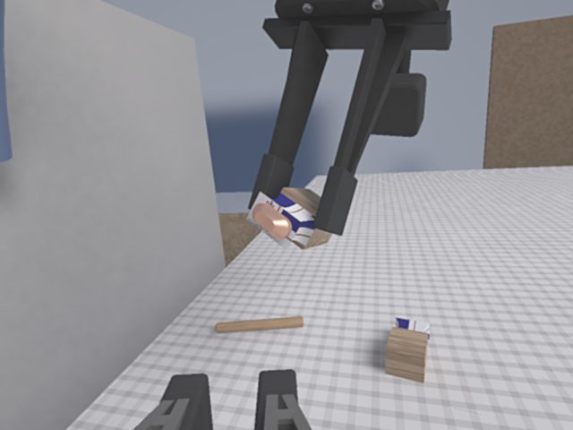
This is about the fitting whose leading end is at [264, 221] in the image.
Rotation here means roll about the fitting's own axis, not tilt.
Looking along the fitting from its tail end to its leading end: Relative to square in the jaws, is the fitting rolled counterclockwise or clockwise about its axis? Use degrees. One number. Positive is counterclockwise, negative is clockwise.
19
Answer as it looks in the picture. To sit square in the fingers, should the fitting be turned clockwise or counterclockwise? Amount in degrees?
Counterclockwise, 19 degrees
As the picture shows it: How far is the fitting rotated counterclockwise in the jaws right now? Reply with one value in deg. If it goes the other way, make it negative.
-19
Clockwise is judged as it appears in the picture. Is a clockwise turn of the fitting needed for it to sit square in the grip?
No
